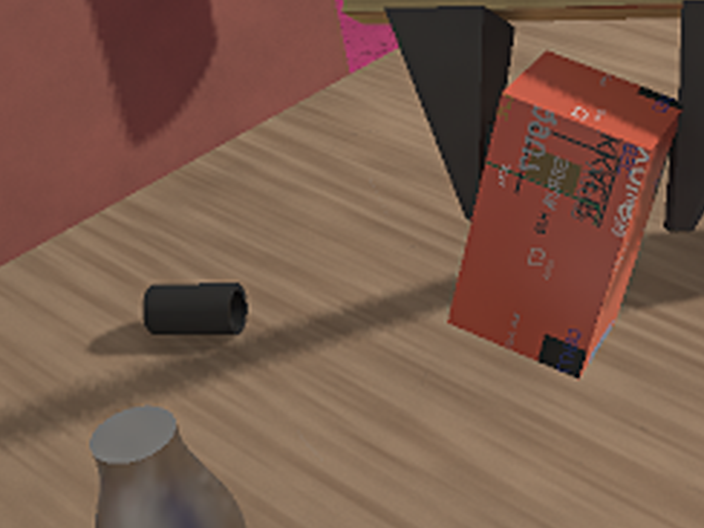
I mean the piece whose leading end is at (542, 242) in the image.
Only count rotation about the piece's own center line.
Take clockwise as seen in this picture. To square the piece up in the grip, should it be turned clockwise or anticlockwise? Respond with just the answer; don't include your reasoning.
Anticlockwise

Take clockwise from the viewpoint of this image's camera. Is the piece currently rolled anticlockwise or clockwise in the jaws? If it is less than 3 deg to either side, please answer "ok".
Clockwise

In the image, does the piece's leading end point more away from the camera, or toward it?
Toward

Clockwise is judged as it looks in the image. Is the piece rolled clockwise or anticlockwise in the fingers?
Clockwise

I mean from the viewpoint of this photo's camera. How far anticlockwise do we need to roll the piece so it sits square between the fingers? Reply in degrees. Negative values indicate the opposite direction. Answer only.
21.6
